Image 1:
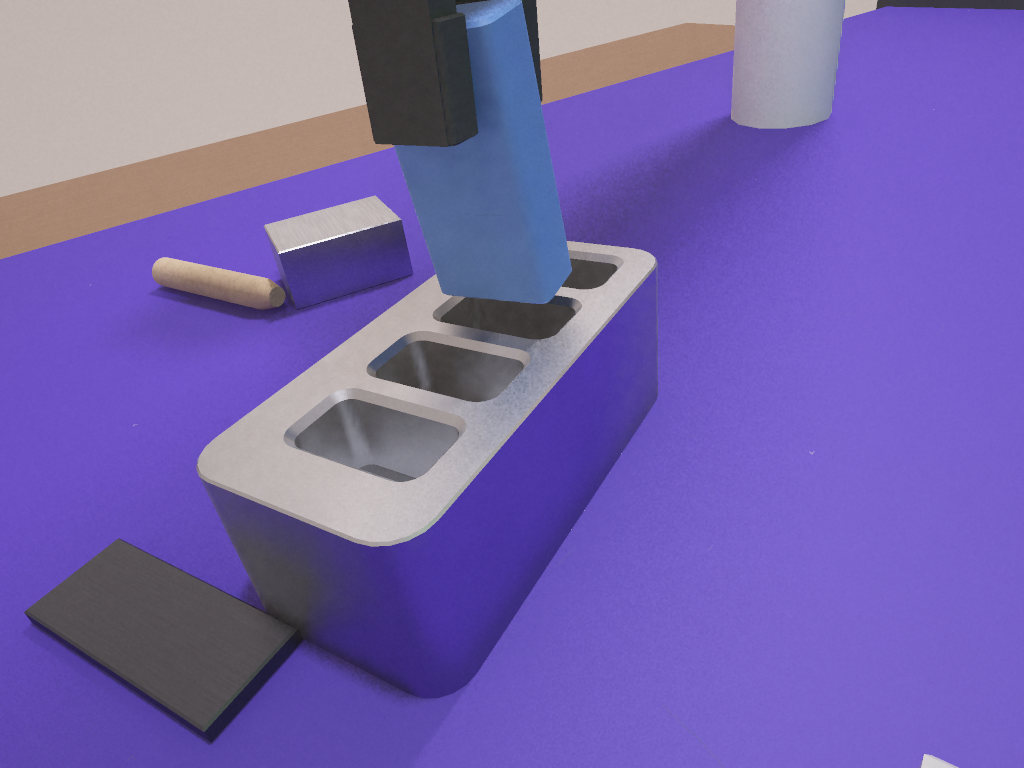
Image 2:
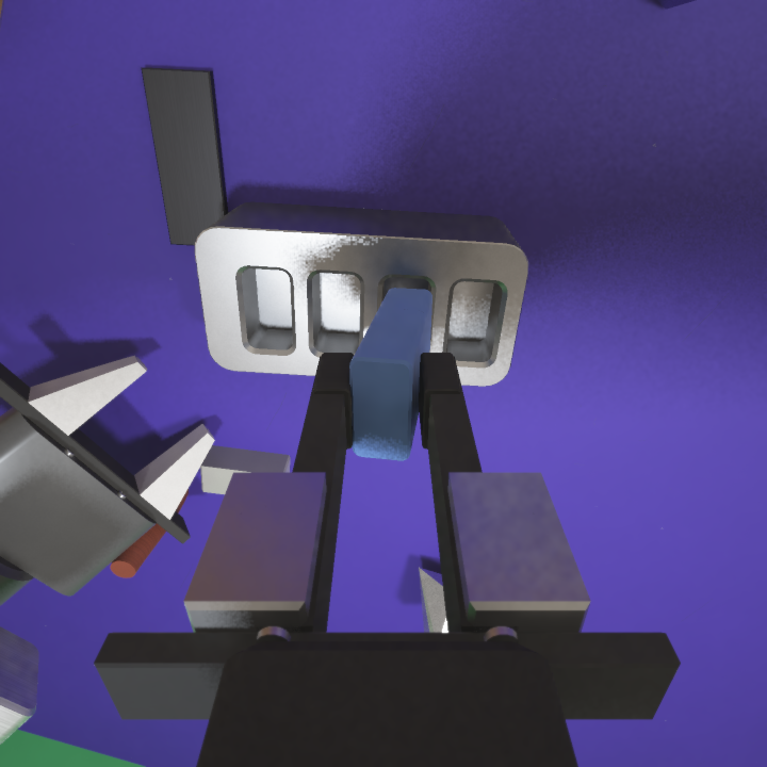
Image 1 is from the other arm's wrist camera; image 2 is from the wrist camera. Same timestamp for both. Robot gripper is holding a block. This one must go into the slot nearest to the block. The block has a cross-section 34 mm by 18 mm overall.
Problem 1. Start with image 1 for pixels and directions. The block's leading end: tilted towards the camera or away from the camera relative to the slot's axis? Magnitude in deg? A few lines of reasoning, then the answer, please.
If it were straight, the block would be seen about 64° from end-on
It's seen about 60° from end-on
Its rear end leans 64 - 60 = 4° towards the camera, so its leading end points away from the camera
=> 4° away
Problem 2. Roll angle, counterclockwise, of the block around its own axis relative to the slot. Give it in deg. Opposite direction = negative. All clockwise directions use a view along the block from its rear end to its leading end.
3
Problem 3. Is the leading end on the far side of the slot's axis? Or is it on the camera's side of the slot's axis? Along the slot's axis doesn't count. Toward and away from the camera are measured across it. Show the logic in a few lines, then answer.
Image 1: leading end at [506, 282], slot at [506, 309]
Image 2: leading end at [408, 328], slot at [404, 321]
Let g be the gap along the axis, d the offset away from image 1's camera, and s the offset to the right in image 1
s ≈ 1.1 mm
In image 1 it looks 7.2 mm out along the axis: 0.88 g + 0.47 d = 7.2
In image 2 it looks 1.8 mm across the axis (right is positive): 0.85 d + 0.53 s = 1.8
Solving: g = 7.4 mm, d = 1.4 mm
=> Far side
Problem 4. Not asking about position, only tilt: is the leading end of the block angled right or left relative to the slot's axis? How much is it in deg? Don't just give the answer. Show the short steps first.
Leading end at [506, 282]
30 mm back along its center line: [479, 179]
If it were straight, that would be at [491, 174]
The difference has a component of 12.0 px left
At about 4.04 px/mm, that's 12.0 / 4.04 = 3.0 mm
Its rear end leans asin(3.0 / 30) = 6° that way, so its leading end points right
=> 6° right
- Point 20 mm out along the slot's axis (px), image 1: [496, 242]
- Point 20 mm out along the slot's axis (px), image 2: [404, 341]
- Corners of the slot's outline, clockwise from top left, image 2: [382, 278], [432, 281], [424, 360], [379, 357]
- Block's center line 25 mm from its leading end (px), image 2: [400, 353]
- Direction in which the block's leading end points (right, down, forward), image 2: [0.16, -0.46, 0.87]
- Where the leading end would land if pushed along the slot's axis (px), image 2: [409, 321]
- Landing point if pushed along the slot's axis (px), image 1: [509, 306]
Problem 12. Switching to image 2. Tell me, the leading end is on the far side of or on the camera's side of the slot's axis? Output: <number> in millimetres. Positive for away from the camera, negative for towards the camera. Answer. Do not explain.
0.2
